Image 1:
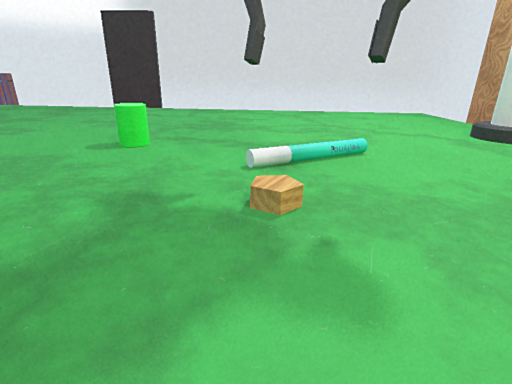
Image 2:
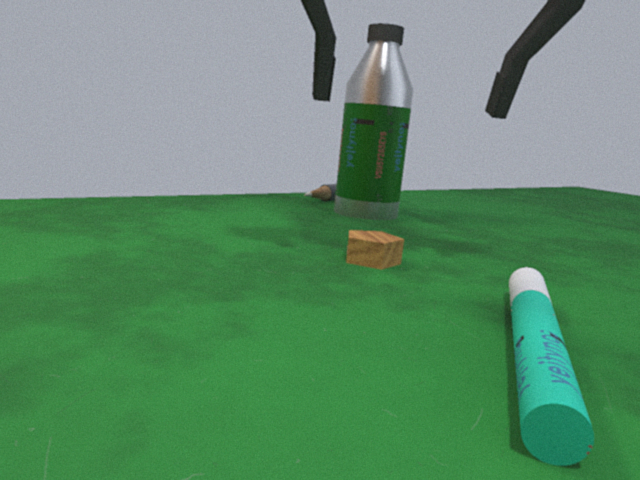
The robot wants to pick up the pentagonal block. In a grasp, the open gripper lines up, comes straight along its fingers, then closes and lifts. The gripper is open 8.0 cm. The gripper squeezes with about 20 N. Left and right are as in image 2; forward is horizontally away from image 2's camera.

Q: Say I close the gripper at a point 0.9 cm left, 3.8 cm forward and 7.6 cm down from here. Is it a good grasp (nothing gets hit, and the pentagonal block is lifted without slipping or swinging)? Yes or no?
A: Yes
